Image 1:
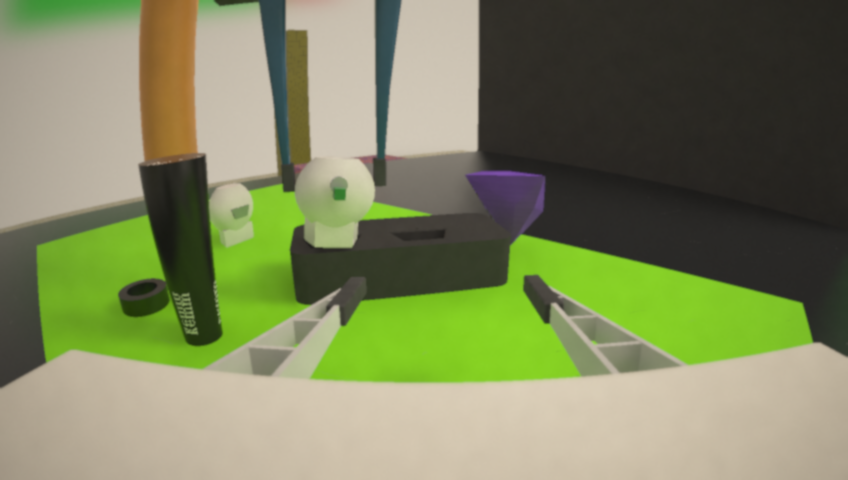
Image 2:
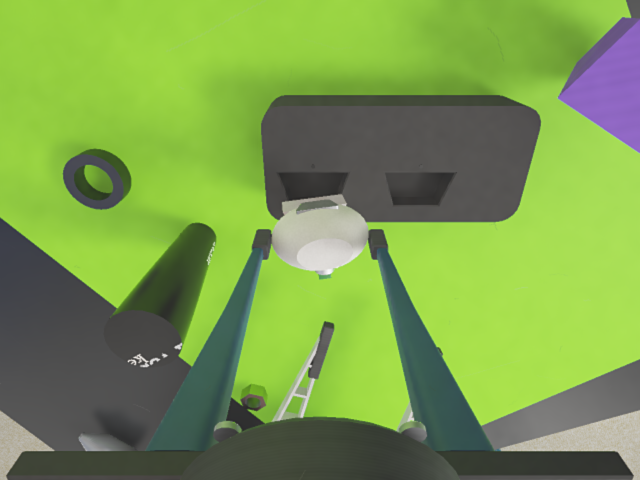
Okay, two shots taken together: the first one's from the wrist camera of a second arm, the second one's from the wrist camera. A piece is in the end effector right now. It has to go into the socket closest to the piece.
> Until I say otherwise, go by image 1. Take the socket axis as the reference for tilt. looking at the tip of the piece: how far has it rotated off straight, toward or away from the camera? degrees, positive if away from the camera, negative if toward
-2.9°
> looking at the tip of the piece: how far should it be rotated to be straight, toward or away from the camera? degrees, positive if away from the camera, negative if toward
+2.9°
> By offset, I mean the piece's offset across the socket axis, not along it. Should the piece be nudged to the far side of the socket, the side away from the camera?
Yes
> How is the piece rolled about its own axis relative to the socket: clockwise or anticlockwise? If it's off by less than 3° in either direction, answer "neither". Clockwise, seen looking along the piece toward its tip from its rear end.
Anticlockwise
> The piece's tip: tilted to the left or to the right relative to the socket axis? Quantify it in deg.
Left, 6.7°
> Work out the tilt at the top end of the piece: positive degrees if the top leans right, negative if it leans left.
+6.7°
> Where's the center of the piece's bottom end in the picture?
(332, 243)
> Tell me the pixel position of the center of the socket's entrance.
(332, 241)
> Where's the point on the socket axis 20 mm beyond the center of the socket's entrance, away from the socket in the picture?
(329, 209)
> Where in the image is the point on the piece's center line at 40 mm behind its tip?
(336, 174)
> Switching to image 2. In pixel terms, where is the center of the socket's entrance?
(313, 189)
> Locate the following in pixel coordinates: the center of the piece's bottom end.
(313, 210)
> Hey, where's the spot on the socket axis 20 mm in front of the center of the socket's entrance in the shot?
(312, 205)
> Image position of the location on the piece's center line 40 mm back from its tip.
(322, 244)
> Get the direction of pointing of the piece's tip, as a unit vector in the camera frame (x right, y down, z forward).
[-0.12, -0.44, 0.89]
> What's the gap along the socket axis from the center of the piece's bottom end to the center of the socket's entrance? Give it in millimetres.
2.2 mm
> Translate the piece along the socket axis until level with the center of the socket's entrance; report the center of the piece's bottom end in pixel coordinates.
(313, 208)
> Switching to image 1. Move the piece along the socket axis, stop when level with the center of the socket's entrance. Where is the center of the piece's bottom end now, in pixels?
(332, 247)
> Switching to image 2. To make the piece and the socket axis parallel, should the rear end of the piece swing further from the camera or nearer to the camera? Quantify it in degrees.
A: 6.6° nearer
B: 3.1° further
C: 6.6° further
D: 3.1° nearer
B
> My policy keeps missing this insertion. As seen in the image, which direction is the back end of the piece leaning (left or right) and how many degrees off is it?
Right, 6.6 degrees
